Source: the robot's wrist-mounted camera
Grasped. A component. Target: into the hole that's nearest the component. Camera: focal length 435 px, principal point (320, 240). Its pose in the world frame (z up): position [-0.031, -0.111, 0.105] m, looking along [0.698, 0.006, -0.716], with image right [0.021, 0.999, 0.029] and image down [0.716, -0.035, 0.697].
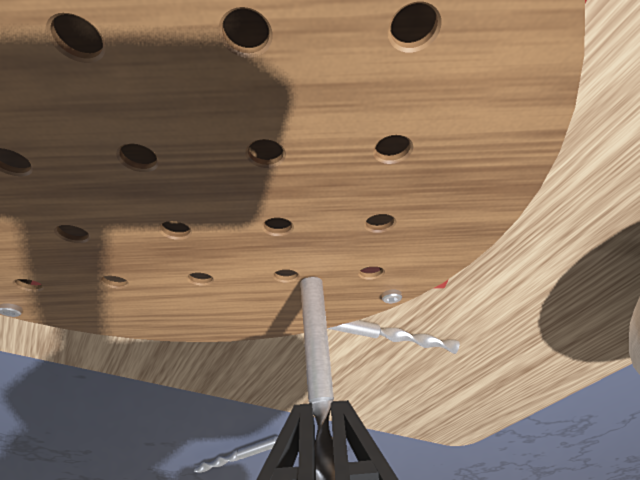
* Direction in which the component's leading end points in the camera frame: [-0.08, -0.83, 0.55]
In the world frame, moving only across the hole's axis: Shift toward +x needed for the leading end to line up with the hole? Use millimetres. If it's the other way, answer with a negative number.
-2.4
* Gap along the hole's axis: 0.3 mm
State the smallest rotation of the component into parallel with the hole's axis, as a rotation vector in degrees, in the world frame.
[3, 0, -1]
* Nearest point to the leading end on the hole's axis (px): (285, 277)
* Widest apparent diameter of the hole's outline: 24 px
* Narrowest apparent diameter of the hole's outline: 11 px
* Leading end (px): (311, 280)
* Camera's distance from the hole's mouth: 11.5 cm
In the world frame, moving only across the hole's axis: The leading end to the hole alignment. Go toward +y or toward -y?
-y
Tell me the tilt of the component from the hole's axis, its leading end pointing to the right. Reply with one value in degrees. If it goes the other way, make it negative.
-3
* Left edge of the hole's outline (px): (273, 276)
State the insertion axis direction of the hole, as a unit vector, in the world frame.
[-0.22, 0.00, -0.98]
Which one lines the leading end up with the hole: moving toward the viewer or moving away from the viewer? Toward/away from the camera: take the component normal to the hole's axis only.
Toward
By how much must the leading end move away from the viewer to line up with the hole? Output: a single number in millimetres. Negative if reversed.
-2.1
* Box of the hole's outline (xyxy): [273, 270, 297, 281]
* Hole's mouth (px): (286, 276)
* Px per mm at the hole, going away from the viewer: 1.8
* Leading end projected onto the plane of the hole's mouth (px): (311, 279)
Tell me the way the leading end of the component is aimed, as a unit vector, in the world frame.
[-0.22, -0.05, -0.97]
